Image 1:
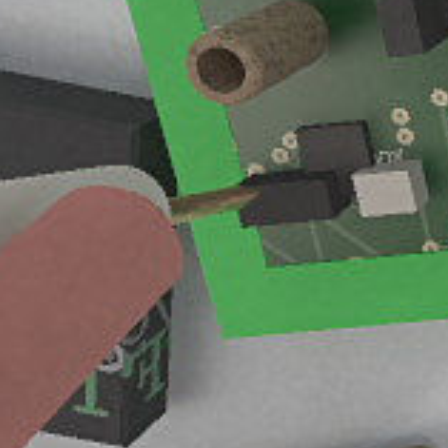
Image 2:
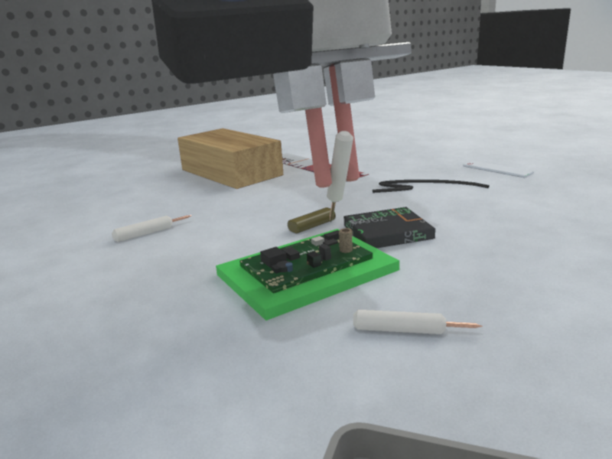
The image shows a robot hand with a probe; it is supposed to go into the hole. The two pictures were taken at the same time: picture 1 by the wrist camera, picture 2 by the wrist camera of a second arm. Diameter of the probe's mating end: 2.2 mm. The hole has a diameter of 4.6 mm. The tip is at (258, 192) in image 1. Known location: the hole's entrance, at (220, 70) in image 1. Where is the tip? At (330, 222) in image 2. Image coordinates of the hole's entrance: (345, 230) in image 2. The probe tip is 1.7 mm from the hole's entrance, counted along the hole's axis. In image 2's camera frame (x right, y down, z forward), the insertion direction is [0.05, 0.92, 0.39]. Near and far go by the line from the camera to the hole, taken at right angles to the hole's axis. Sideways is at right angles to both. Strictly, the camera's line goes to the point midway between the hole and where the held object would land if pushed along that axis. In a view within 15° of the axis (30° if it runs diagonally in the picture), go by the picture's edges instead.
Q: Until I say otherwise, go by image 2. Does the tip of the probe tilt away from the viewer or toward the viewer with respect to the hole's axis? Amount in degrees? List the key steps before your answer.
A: If it were straight, the probe would be seen about 68° from end-on
It's seen about 53° from end-on
Its back end leans 68 - 53 = 15° toward the viewer, so its tip points away from the viewer
=> 15° away
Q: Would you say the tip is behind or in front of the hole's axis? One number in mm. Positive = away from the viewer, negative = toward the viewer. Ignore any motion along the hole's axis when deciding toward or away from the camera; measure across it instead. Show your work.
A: Image 2: tip at (330, 222), hole at (345, 230)
Image 1: tip at (258, 192), hole at (220, 70)
Let g be the gap along the axis, d the offset away from image 2's camera, and s the offset to the right in image 2
s ≈ -8.2 mm
In image 2 it looks 4.9 mm out along the axis: 0.92 g + 0.39 d + 0.01 s = 4.9
In image 1 it looks 11.7 mm across the axis (down is positive): 0.57 d - 0.82 s = 11.7
Solving: g = 1.7 mm, d = 8.7 mm
=> +8.7
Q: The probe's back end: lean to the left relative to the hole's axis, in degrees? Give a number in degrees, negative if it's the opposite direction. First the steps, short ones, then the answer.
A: Tip at (330, 222)
50 mm back along its center line: (343, 144)
If it were straight, that would be at (327, 135)
The difference has a component of 15.5 px to the right
At about 1.92 px/mm, that's 15.5 / 1.92 = 8.1 mm
Its back end leans asin(8.1 / 50) = 9° that way, so its tip points to the left
=> -9
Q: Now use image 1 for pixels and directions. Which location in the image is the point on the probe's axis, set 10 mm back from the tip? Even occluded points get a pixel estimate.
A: (184, 208)
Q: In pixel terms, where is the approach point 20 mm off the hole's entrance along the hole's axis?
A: (50, 157)
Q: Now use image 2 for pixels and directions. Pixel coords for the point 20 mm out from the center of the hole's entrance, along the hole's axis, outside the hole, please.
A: (344, 196)
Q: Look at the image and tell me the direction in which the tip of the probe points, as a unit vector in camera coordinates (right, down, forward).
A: [-0.10, 0.78, 0.62]
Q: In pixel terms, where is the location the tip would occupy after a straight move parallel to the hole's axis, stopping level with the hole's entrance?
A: (330, 224)
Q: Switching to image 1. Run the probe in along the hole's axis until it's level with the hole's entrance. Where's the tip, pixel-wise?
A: (269, 184)
